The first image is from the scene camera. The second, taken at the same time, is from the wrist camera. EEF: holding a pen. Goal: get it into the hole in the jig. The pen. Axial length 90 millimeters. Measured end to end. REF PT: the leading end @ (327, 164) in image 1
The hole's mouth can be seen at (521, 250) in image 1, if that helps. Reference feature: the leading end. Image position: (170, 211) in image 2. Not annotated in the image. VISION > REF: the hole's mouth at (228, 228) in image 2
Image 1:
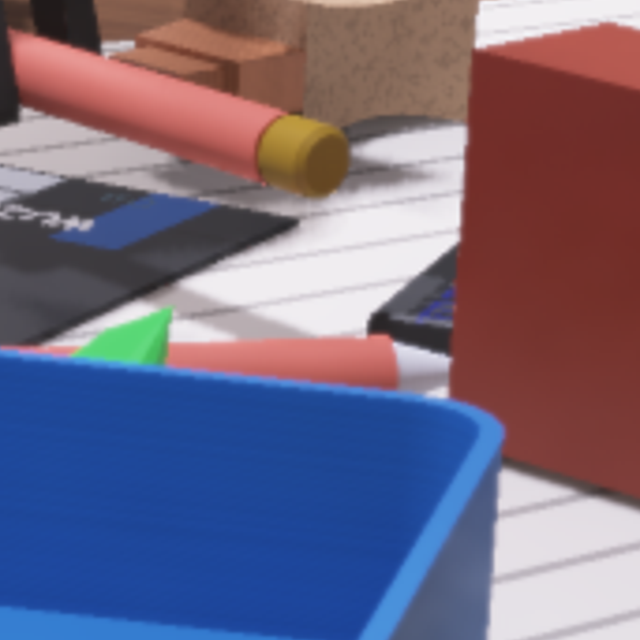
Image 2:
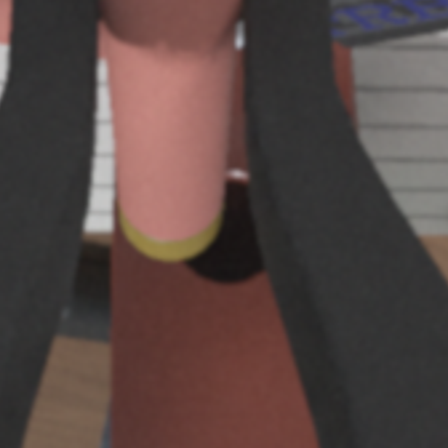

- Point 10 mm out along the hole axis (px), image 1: (462, 234)
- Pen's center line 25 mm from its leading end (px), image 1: (204, 126)
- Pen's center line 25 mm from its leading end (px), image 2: (170, 141)
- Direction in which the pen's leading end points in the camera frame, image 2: [0.00, 0.38, 0.92]
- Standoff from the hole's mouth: 31 mm
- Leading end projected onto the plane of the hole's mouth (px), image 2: (201, 276)
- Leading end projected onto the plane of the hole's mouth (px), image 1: (509, 213)

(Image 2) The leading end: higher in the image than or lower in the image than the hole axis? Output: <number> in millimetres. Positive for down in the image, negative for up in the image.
6

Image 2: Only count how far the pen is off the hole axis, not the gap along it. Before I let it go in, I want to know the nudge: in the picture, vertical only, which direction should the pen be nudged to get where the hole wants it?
Up

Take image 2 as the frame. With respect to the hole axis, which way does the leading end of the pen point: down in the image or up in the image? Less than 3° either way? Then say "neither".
neither

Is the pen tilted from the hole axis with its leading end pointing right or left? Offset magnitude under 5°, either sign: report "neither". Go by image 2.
Left

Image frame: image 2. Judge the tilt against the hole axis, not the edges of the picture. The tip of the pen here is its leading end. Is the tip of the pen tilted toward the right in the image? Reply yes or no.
no

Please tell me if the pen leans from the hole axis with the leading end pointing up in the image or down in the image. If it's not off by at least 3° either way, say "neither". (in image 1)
neither

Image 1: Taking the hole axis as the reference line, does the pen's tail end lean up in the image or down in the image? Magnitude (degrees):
1° up
